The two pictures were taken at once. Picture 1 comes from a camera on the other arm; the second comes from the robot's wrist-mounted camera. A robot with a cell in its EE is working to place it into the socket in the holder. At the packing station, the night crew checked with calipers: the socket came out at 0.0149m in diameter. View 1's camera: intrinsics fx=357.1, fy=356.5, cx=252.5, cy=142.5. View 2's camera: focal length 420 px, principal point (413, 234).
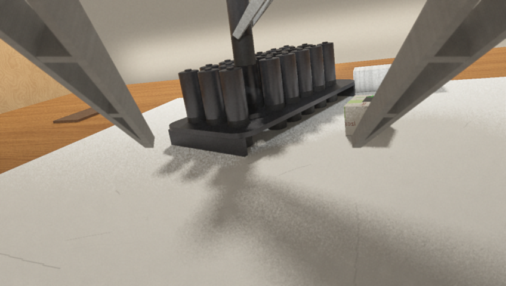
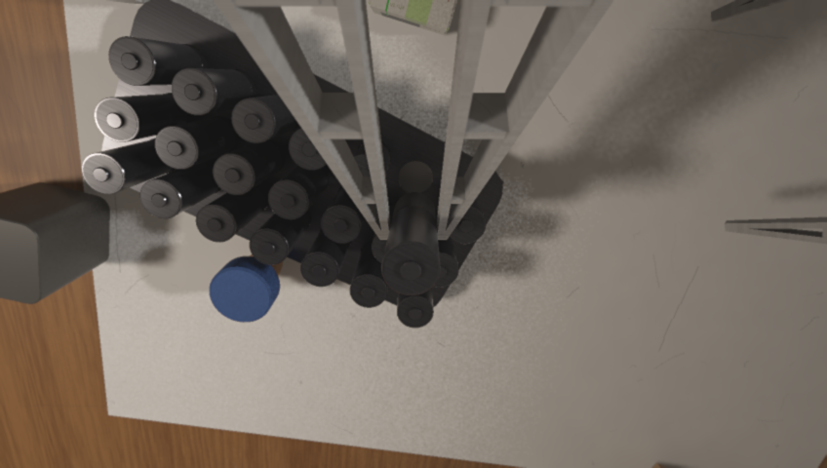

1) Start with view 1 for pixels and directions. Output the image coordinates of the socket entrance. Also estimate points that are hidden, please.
(258, 115)
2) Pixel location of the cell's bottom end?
(245, 65)
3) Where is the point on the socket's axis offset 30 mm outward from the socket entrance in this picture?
(252, 71)
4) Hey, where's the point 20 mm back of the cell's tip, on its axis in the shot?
(241, 33)
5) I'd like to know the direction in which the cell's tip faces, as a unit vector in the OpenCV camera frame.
[0.11, 0.95, 0.30]
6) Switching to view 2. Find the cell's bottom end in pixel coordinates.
(414, 211)
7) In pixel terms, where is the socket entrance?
(415, 178)
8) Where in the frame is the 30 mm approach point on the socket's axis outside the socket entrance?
(416, 197)
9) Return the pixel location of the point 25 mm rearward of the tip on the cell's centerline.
(413, 235)
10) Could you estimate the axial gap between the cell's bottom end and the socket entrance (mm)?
35
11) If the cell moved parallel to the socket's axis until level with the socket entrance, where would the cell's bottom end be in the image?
(414, 187)
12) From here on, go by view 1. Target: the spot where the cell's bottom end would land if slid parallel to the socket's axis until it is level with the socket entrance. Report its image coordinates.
(252, 116)
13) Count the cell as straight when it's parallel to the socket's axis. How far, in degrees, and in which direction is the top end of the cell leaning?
1.5° to the right
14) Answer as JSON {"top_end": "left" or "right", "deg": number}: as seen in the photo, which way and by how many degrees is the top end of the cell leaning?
{"top_end": "right", "deg": 1.5}
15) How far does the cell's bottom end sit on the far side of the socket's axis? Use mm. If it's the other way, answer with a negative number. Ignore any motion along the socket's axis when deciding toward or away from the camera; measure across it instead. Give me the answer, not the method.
1
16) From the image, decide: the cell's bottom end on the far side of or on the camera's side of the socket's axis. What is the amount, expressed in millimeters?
1 mm to the far side
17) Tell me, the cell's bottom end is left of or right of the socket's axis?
left
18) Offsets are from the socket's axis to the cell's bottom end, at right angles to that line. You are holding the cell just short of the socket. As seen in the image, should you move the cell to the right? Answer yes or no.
Yes
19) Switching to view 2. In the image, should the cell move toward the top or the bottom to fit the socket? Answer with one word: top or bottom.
top
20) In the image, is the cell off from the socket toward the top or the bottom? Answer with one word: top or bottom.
bottom
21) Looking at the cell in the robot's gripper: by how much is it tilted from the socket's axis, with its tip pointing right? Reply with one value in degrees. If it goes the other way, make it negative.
1.2
